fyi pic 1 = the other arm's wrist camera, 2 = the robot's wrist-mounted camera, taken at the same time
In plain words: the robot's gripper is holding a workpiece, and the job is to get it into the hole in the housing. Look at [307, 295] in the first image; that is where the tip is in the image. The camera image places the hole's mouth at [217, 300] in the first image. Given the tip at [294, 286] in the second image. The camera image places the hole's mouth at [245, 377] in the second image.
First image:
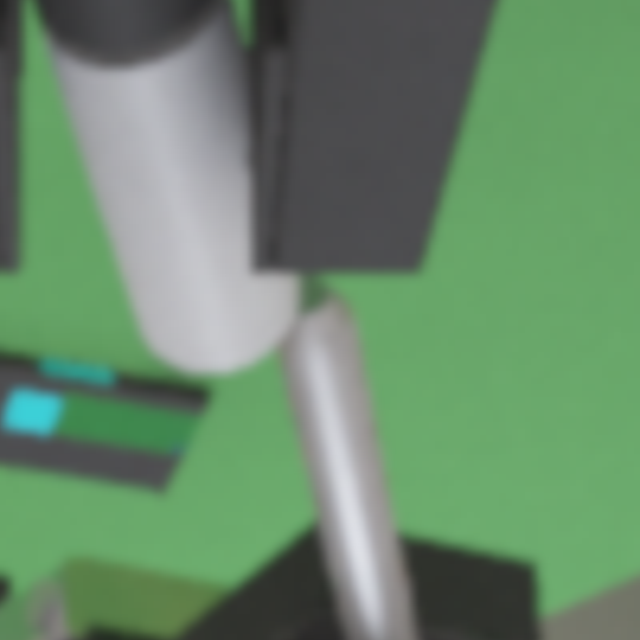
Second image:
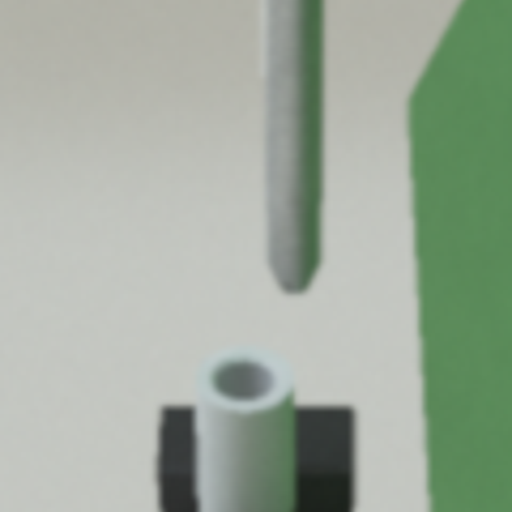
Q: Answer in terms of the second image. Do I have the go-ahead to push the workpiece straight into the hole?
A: Not yet. Shift the workpiece 4.2 mm to the left and 3.9 mm toward the viewer. Then guide it straight in.
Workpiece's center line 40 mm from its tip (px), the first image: [377, 616]
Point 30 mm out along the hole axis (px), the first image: [290, 560]
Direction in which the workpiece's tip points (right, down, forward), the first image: [-0.18, -0.33, -0.93]
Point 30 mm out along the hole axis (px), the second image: [241, 76]
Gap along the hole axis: 6.9 mm
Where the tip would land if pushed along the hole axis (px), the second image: [293, 348]
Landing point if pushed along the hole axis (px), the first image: [291, 223]
